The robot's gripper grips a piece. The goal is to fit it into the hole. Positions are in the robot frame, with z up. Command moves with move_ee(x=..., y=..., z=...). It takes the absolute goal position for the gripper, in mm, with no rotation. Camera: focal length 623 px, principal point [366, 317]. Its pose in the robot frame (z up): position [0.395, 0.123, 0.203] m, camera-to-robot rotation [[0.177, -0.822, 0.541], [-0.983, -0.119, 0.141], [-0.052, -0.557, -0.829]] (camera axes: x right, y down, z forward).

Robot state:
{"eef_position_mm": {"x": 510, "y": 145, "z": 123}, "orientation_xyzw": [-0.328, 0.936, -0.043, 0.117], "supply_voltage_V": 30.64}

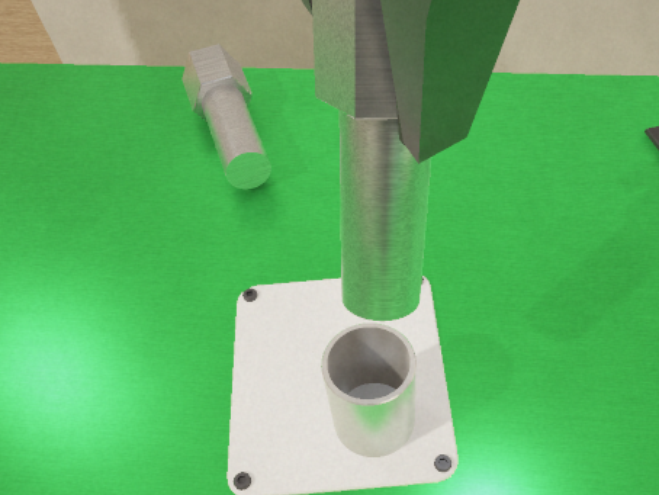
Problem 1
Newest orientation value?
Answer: [-0.328, 0.936, -0.043, 0.117]
